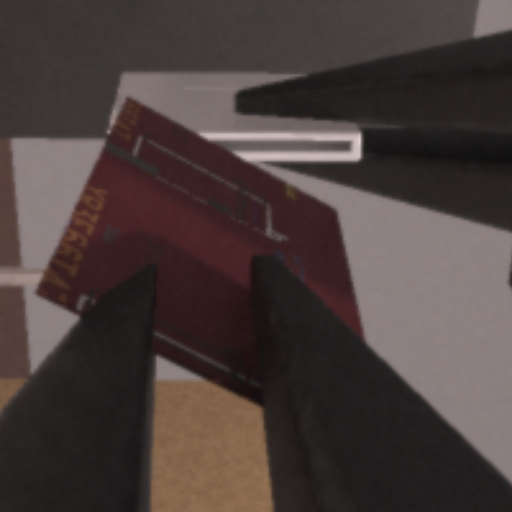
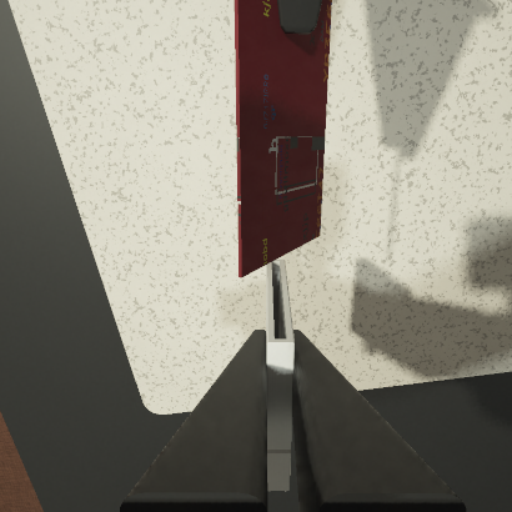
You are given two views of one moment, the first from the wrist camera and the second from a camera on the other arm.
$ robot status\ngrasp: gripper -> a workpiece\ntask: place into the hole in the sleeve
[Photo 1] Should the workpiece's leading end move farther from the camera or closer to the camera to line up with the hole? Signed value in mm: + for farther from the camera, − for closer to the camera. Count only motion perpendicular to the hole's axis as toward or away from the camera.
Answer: 2.7

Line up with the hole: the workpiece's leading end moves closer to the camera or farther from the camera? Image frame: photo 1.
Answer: Farther

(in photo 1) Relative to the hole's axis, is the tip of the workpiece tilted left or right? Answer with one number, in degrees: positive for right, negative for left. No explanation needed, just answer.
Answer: 4.4

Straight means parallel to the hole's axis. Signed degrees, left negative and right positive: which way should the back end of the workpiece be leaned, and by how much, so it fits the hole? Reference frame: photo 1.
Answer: +4.4°

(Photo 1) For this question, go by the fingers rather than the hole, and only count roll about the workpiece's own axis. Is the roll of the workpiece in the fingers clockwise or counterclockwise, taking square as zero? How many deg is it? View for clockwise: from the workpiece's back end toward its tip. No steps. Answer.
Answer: 28.3 deg clockwise

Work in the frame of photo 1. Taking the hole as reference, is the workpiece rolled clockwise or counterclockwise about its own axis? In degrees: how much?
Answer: 28.3 deg clockwise

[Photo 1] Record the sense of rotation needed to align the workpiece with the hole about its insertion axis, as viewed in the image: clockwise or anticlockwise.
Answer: anticlockwise

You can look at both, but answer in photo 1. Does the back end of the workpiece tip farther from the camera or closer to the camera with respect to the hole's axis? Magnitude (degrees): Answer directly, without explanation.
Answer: 0.9 deg closer

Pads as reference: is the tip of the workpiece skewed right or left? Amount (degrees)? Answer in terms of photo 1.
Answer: 4.5 deg right
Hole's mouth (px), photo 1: (235, 145)
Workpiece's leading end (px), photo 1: (233, 154)
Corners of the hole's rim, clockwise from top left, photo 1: (116, 139), (352, 140), (351, 152), (116, 151)
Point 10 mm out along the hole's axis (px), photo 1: (237, 161)
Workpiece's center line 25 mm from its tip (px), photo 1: (230, 199)
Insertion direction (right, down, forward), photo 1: [-0.03, -0.35, 0.93]
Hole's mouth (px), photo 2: (277, 292)
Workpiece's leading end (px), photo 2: (286, 253)
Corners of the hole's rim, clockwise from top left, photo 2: (271, 260), (279, 260), (286, 338), (274, 338)
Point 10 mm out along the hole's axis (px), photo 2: (278, 262)
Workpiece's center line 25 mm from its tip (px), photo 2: (288, 168)
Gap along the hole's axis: 12.5 mm
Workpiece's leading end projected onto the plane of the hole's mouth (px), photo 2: (285, 290)
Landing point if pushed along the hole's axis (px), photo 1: (230, 136)

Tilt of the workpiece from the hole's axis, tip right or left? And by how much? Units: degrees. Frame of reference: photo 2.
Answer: 0.1 deg right
